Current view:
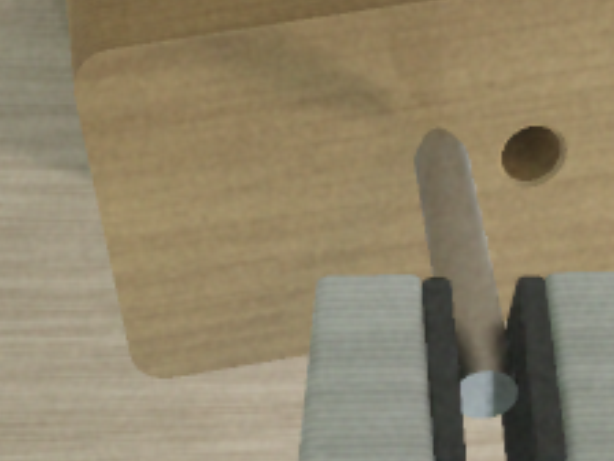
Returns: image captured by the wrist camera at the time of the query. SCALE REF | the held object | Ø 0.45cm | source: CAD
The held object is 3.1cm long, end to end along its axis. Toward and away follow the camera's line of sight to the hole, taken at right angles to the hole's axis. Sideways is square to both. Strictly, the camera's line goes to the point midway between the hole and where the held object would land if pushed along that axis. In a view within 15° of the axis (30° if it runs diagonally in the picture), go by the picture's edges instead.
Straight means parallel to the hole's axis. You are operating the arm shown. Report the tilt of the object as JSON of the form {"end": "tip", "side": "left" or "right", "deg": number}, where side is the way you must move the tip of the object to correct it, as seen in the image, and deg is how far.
{"end": "tip", "side": "left", "deg": 8}

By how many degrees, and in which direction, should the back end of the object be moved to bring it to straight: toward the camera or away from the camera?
2°, toward the camera

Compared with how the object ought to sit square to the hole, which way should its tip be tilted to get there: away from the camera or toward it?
Away from the camera

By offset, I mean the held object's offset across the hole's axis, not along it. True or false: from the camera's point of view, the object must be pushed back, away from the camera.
True

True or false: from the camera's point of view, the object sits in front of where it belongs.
True

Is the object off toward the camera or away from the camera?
toward the camera

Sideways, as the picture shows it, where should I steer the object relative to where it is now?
Further right

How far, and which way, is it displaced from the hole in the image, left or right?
6 mm left

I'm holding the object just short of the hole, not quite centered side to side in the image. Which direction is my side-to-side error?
Leftward.
